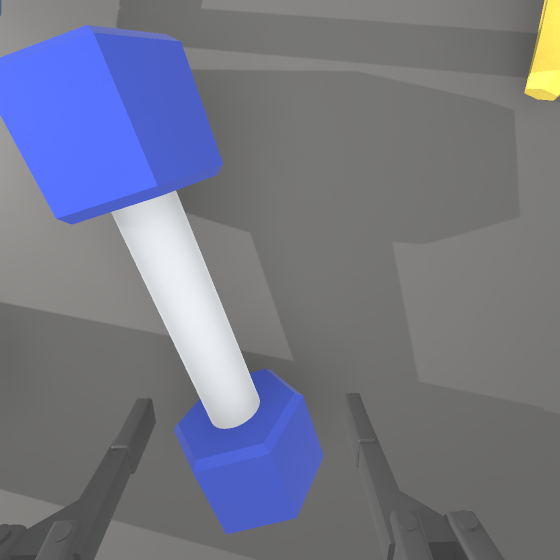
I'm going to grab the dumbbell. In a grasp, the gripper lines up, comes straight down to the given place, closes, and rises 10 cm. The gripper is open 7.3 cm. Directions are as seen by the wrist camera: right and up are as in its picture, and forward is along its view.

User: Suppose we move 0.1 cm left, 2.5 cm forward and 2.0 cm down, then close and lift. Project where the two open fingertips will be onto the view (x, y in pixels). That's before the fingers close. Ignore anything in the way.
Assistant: (171, 434) and (331, 429)

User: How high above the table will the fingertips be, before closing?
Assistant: 3.4 cm

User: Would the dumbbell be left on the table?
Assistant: Yes.

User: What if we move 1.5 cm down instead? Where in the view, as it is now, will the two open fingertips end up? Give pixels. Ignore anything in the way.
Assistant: (154, 448) and (343, 443)

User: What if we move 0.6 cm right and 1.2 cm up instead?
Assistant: (170, 378) and (359, 373)

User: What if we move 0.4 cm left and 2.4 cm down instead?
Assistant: (143, 472) and (332, 467)

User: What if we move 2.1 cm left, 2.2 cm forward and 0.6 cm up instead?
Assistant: (124, 378) and (287, 374)

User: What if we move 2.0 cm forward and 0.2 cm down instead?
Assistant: (170, 398) and (335, 394)

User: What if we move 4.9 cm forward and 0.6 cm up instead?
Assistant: (187, 364) and (326, 361)
